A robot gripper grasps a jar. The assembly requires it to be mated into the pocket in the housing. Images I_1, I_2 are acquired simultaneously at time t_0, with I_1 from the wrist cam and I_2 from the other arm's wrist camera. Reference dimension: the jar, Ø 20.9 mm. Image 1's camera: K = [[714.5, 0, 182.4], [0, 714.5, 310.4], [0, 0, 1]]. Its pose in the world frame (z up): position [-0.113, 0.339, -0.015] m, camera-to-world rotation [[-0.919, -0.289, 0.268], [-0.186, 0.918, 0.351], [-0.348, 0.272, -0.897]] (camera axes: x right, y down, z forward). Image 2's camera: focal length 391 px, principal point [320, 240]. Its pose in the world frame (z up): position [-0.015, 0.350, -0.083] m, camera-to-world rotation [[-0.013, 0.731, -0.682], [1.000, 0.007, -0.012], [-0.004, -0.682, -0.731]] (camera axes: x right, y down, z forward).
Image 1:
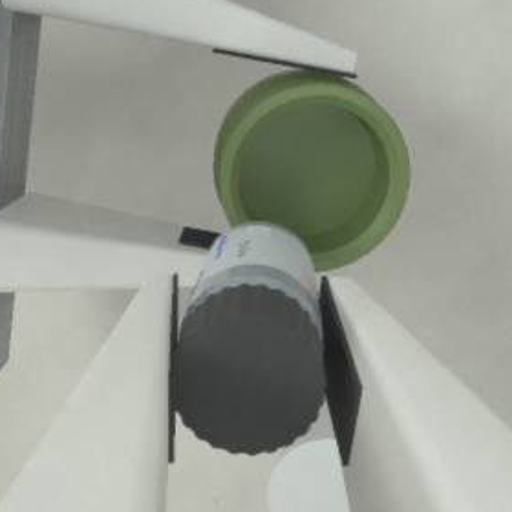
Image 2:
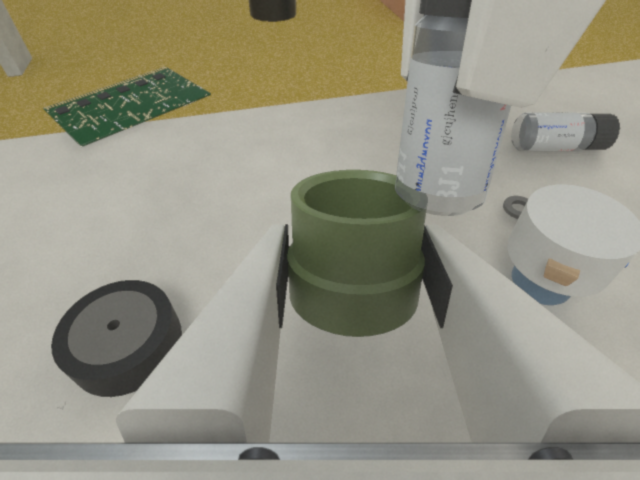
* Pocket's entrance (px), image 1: [314, 182]
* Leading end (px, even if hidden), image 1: [258, 272]
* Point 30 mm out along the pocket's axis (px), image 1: [338, 219]
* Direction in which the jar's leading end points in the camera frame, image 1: [0.13, -0.34, 0.93]
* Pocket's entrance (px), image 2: [358, 191]
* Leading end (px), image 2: [437, 198]
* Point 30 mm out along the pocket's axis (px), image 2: [365, 64]
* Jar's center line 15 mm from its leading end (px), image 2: [449, 137]
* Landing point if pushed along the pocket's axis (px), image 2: [437, 202]
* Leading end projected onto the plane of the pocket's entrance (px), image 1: [258, 270]

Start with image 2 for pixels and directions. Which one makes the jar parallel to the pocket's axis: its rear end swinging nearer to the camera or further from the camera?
Further

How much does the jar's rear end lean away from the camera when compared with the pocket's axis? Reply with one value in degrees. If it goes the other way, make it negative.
-4

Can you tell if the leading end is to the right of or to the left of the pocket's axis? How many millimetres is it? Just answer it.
20 mm right

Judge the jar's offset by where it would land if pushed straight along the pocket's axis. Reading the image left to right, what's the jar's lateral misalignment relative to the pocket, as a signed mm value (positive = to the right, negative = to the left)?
+20 mm

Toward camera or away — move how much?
3 mm away from the camera.

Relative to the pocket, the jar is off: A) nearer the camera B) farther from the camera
A

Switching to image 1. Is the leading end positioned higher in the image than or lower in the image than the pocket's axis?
Lower
